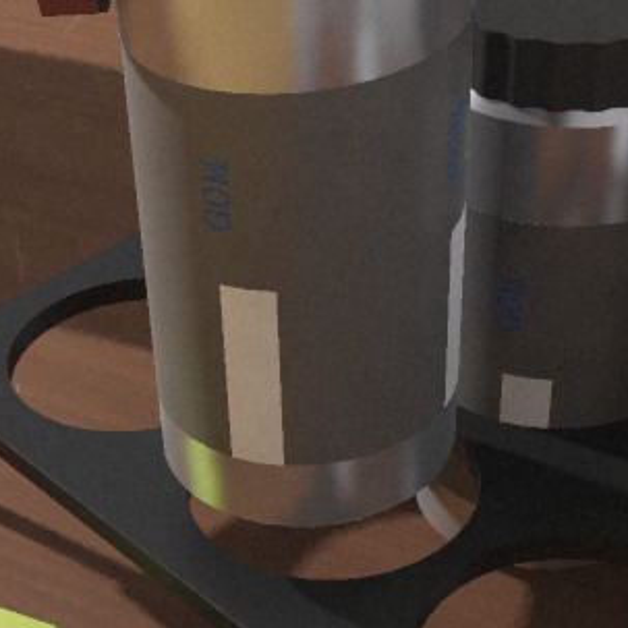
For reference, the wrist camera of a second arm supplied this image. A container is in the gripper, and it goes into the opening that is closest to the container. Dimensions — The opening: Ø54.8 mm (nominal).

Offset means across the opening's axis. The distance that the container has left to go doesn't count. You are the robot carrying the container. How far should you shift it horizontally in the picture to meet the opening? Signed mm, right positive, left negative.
+4.2 mm

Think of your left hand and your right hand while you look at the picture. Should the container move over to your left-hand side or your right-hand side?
It should move over to the right-hand side.

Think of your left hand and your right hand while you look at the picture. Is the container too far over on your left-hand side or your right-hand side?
It's too far over on the left-hand side.
